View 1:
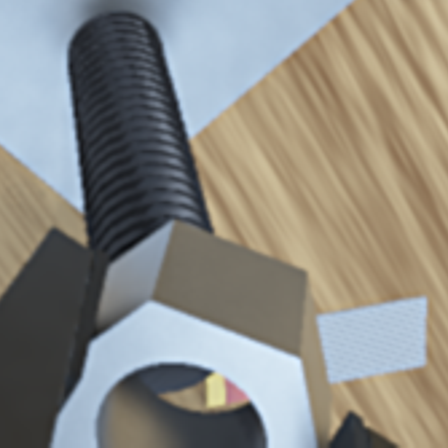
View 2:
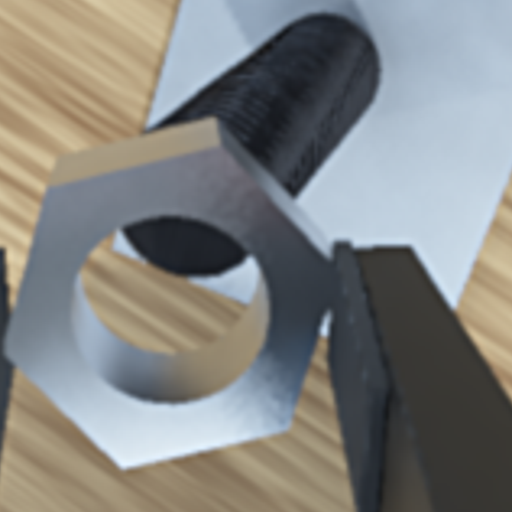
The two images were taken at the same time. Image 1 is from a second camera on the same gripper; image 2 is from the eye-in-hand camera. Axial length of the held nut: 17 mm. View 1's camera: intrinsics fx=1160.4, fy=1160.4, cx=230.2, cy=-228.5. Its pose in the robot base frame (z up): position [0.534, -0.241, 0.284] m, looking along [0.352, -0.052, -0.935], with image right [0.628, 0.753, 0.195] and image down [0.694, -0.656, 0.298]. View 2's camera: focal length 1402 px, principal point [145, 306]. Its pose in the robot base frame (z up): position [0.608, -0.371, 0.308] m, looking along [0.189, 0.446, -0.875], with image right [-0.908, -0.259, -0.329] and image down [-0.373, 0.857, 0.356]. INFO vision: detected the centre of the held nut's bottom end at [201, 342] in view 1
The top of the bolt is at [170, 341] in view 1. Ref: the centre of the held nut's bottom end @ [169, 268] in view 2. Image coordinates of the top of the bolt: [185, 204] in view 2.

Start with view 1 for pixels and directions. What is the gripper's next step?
Swing the held nut's rear end 17° right and 9° farther from the camera, pivoting on its leading end. Move the held nut 4.1 mm left and 4.3 mm farther from the camera. Then slide it straight on.

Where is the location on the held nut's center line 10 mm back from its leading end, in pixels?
[190, 396]

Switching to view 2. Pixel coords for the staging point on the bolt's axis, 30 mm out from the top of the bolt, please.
[95, 292]

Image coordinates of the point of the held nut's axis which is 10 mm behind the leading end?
[169, 293]

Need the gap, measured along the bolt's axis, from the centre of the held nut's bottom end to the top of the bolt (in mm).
6.1

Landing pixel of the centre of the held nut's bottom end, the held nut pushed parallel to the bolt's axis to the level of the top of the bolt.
[184, 251]

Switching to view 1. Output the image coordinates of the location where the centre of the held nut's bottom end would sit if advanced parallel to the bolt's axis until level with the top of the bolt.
[194, 309]
